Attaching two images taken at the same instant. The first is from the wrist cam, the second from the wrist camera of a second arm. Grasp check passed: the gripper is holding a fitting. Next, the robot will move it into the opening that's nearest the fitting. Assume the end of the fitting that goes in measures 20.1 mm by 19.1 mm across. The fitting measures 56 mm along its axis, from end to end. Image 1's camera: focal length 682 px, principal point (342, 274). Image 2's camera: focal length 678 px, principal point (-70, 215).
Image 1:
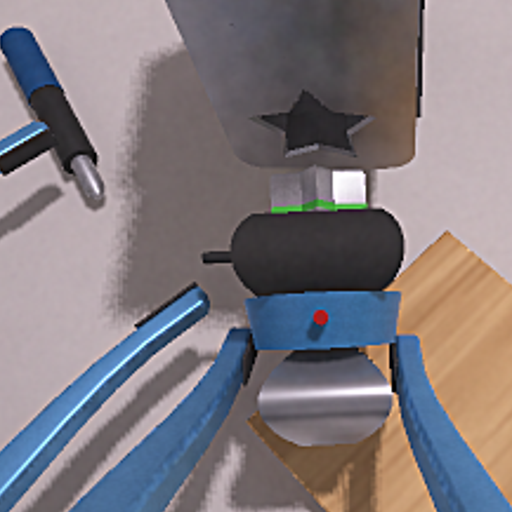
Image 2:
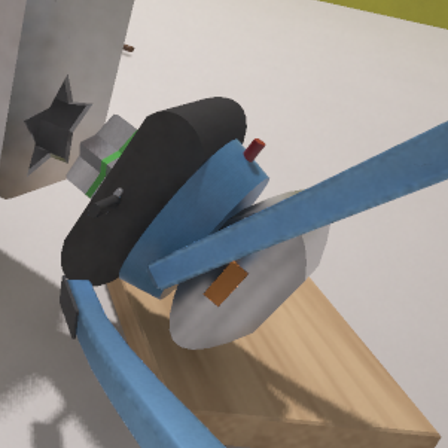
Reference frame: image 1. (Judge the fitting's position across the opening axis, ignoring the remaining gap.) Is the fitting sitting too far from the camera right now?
Yes
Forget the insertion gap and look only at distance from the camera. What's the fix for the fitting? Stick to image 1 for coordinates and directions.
Move it toward the camera.
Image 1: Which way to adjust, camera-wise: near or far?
Near.
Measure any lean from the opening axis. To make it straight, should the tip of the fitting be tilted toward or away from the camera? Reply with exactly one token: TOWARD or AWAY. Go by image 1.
AWAY
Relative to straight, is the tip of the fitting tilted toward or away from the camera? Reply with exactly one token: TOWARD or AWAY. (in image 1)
TOWARD
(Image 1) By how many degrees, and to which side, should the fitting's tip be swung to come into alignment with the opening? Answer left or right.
7 degrees, right
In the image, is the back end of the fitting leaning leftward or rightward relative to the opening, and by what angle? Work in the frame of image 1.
Rightward, 7°
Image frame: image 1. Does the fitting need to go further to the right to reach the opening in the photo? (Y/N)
N
